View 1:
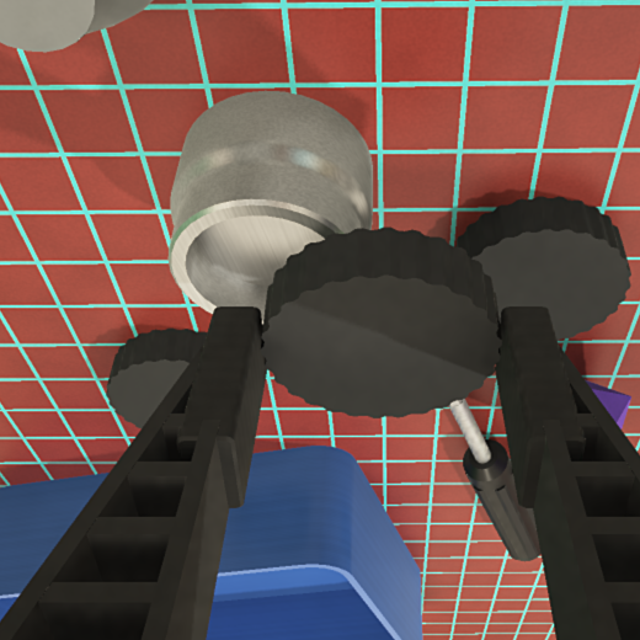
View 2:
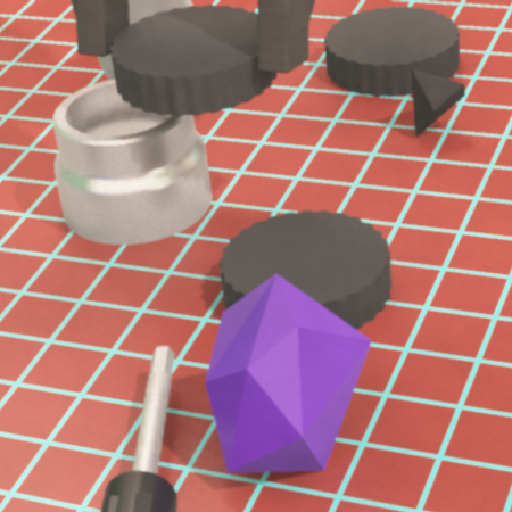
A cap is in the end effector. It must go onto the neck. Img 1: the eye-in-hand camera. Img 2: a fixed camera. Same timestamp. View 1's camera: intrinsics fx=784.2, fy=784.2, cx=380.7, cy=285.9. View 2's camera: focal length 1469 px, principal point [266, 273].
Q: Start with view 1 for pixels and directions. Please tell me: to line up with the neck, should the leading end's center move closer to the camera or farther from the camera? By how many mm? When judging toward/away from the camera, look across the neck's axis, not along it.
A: farther, 4.3 mm
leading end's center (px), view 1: [381, 308]
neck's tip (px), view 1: [265, 272]
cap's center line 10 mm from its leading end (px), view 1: [381, 350]
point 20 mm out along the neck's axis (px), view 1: [254, 352]
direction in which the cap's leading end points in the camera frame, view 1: [0.00, -0.76, 0.65]
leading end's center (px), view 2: [197, 76]
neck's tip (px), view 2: [121, 107]
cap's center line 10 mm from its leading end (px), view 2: [192, 43]
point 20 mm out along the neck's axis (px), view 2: [111, 43]
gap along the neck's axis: 11.0 mm
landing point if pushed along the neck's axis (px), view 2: [201, 112]
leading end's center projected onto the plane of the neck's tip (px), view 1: [381, 266]

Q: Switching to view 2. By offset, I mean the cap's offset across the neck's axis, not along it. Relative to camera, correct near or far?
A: Far
